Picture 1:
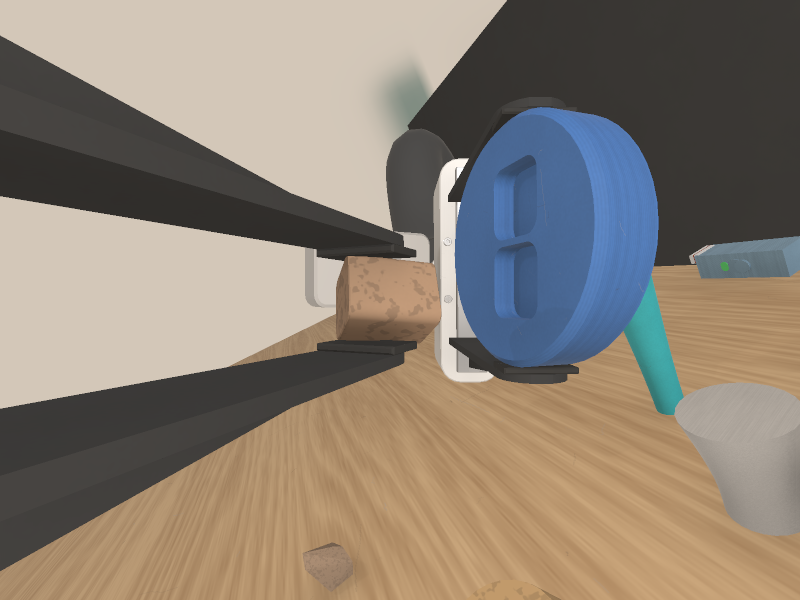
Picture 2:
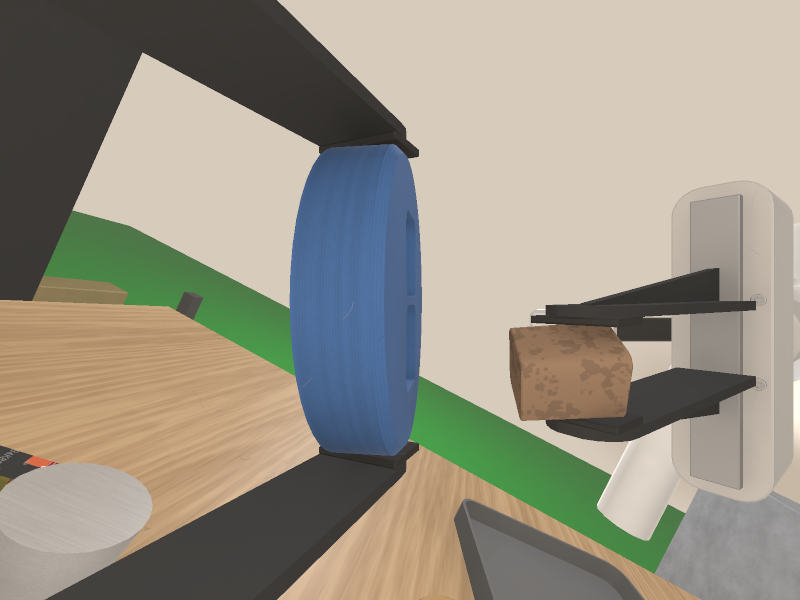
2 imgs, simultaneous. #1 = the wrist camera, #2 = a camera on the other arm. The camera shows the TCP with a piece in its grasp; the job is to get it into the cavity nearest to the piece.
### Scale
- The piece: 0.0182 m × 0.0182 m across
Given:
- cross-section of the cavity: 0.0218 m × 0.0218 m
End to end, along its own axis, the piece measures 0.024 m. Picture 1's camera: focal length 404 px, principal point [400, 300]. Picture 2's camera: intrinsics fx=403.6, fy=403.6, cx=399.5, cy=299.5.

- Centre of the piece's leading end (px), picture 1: [426, 304]
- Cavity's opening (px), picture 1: [514, 281]
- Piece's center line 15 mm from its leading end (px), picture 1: [374, 300]
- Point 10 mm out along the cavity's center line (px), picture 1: [483, 281]
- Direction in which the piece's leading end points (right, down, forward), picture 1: [0.95, 0.07, 0.31]
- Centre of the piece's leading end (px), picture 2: [514, 373]
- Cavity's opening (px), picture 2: [411, 345]
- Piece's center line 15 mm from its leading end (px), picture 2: [577, 369]
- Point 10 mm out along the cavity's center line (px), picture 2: [449, 346]
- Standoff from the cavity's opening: 26.5 mm
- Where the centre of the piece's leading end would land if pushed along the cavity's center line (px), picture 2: [410, 370]
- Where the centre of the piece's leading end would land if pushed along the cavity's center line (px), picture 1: [509, 303]

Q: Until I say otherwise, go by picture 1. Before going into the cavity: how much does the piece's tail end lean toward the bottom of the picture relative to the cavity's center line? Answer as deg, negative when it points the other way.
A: -5

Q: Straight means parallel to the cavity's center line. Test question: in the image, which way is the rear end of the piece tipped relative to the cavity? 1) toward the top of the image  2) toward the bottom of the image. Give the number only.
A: 1

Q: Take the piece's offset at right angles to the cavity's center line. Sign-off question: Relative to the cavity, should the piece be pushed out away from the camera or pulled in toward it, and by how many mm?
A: In toward the camera, 2.5 mm

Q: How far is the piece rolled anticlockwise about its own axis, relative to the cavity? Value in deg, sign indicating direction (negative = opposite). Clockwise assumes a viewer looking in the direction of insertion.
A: +28

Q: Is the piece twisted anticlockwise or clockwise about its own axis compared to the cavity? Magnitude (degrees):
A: 28° anticlockwise

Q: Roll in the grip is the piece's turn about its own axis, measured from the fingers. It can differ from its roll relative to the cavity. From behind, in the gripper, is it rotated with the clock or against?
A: against

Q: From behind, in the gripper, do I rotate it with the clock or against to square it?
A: with

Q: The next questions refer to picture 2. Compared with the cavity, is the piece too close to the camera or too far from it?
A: Too close

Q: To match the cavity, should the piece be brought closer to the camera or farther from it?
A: Farther

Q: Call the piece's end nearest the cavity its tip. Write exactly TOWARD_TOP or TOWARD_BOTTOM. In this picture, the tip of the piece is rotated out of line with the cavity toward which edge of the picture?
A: TOWARD_BOTTOM

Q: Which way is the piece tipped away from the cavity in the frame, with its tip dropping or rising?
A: dropping
